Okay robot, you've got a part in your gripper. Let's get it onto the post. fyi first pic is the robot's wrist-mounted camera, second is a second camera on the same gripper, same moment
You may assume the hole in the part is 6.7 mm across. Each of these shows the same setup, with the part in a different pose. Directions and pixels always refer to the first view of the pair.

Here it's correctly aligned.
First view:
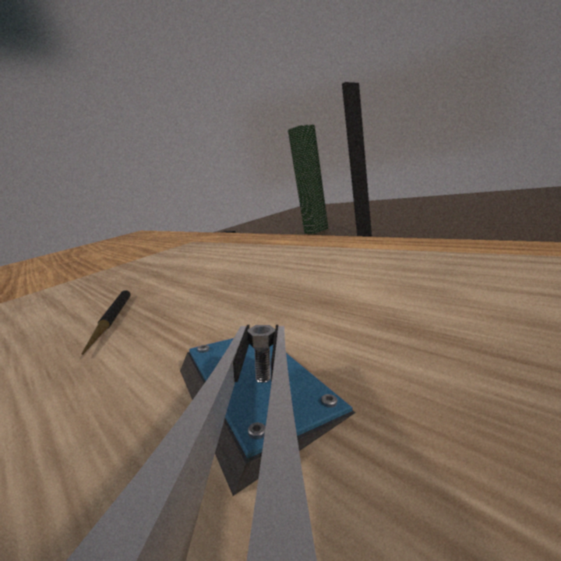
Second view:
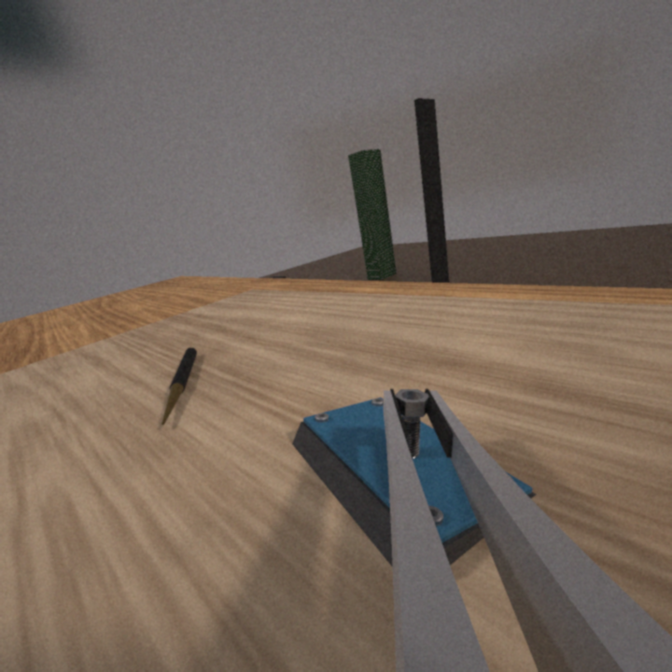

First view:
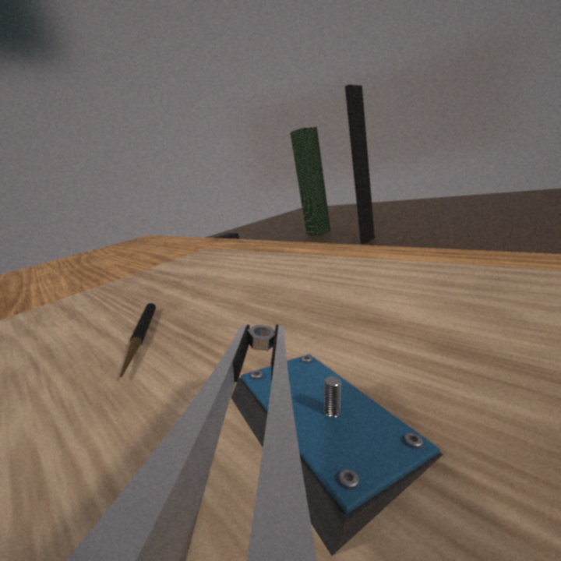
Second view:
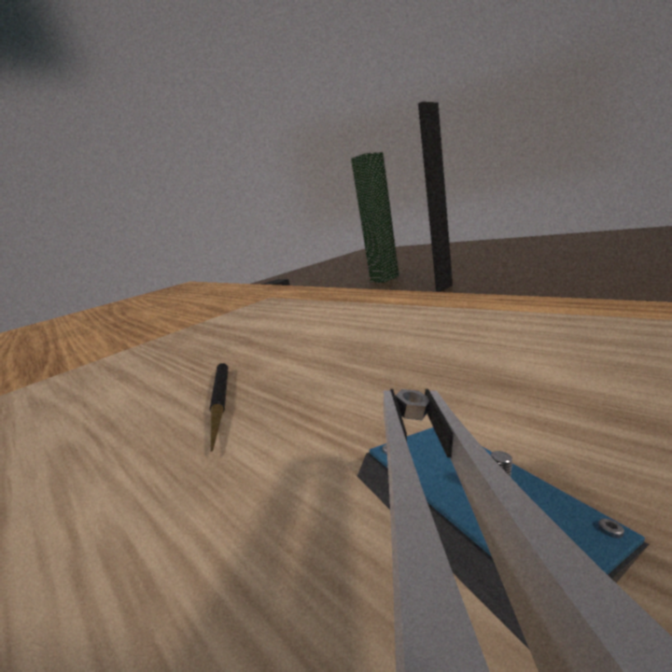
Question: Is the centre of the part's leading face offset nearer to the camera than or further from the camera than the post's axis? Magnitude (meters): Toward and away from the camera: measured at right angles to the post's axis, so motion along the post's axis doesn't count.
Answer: Further, 0.0076 m
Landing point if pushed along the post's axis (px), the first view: (262, 368)

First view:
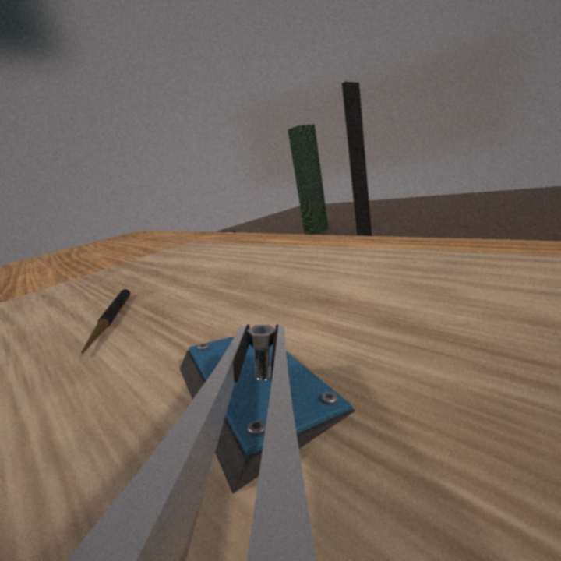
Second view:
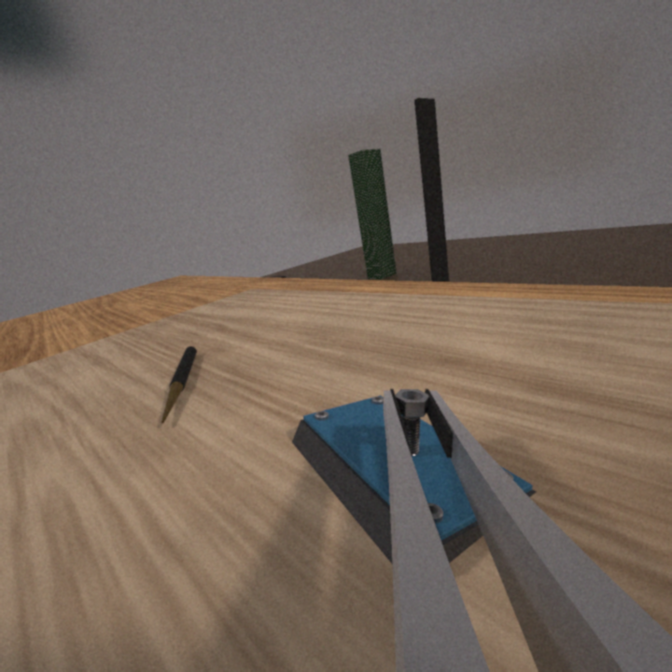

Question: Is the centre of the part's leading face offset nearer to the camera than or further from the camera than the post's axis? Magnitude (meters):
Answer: 0.0000 m
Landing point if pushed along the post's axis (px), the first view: (262, 345)

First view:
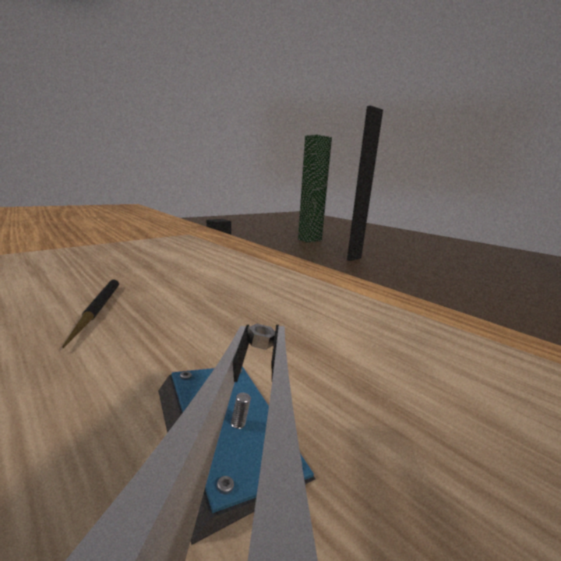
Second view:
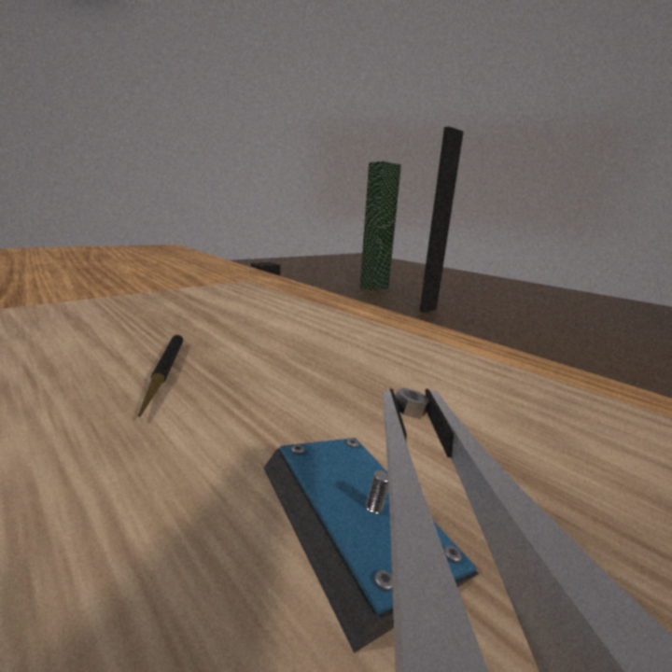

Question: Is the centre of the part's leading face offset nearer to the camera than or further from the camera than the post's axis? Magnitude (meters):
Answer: Nearer, 0.0018 m
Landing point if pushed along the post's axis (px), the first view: (246, 400)

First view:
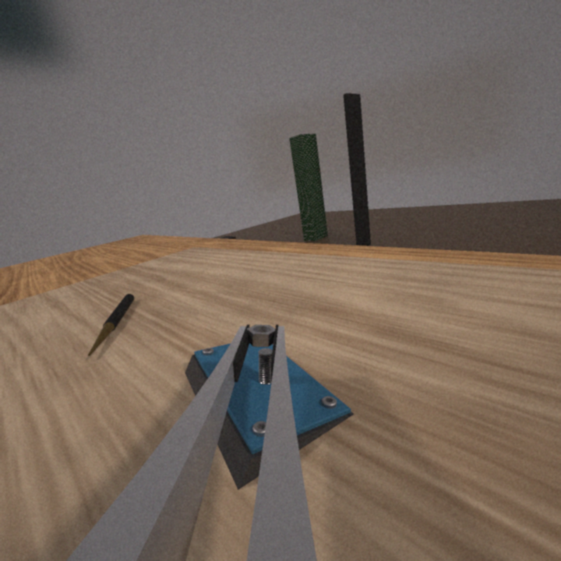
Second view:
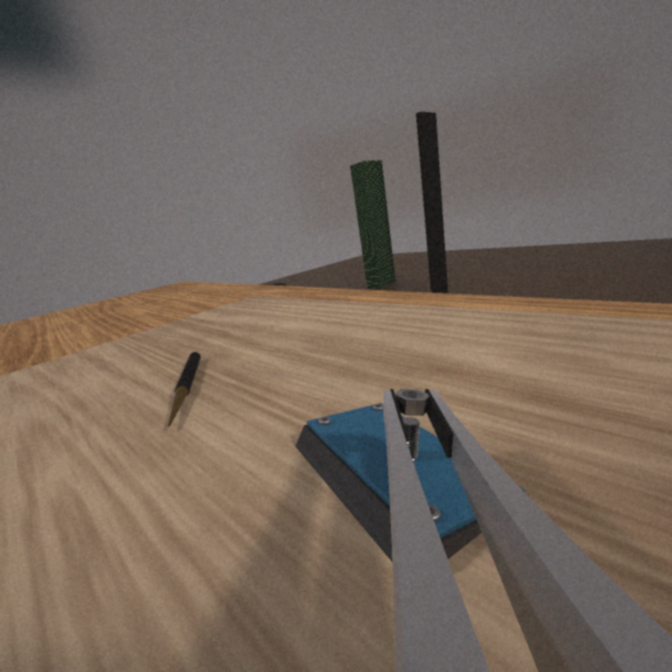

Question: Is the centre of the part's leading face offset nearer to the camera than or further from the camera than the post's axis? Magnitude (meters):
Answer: Nearer, 0.0050 m
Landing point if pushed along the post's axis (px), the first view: (261, 357)

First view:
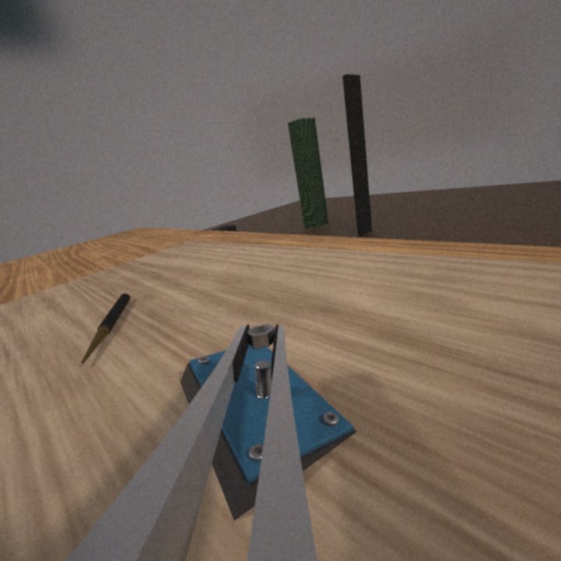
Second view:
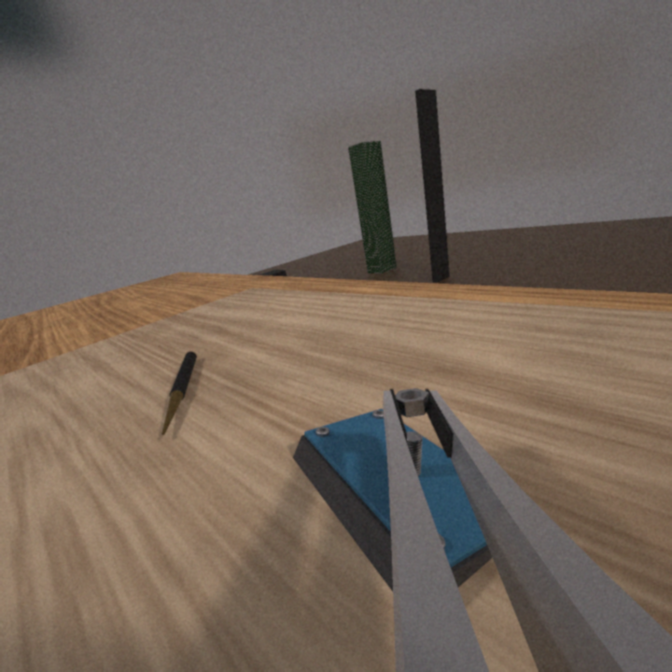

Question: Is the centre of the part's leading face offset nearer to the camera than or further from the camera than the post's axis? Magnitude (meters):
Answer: Further, 0.0024 m
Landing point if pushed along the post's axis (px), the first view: (263, 360)
